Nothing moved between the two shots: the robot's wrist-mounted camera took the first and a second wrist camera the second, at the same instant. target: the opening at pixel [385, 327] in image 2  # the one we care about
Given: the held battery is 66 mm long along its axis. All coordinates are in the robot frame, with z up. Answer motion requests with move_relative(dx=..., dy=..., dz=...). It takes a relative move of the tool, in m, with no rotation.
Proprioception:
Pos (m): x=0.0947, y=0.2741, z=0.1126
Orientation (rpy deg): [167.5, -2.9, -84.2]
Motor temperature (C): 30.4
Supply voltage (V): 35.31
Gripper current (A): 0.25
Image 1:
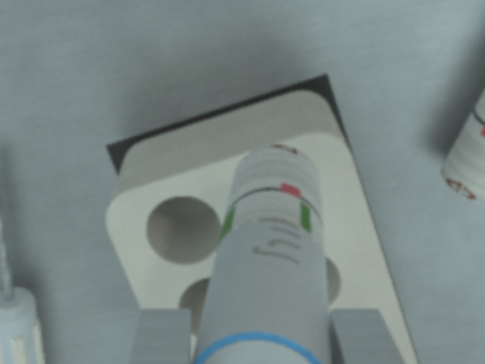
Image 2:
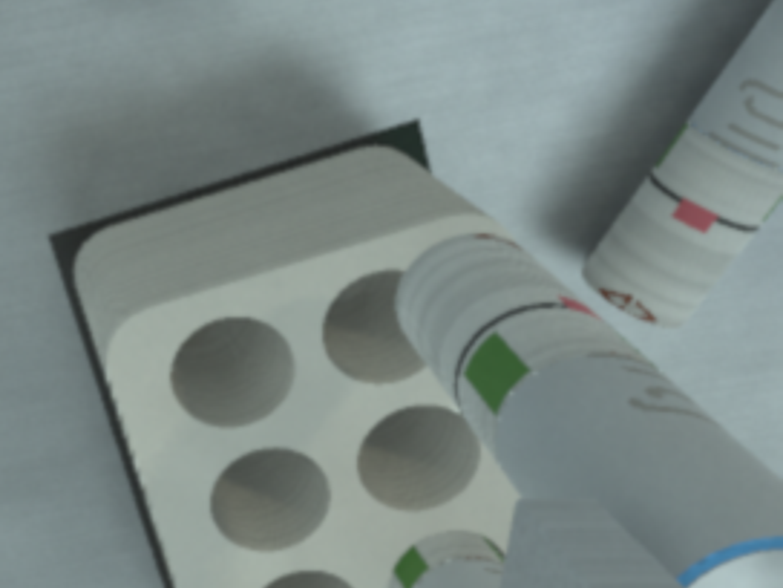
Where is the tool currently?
x=0.0947, y=0.2741, z=0.1126
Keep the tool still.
move_relative(dx=0.0000, dy=0.0000, dz=0.0000)
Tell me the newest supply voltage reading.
35.31 V
